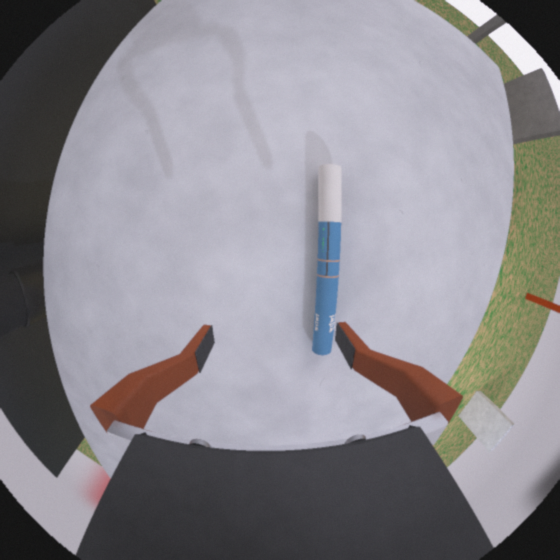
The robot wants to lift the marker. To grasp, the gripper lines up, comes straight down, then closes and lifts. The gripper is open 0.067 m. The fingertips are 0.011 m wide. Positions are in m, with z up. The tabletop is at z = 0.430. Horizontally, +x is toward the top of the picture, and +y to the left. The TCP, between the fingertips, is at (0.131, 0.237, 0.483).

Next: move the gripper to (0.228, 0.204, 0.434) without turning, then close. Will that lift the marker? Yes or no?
Yes

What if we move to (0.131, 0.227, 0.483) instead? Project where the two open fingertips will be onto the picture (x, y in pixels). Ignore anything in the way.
(232, 334) and (353, 330)

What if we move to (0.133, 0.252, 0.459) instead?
(200, 314) and (303, 313)

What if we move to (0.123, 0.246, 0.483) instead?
(200, 344) and (318, 343)

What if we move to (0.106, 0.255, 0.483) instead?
(191, 367) and (301, 368)
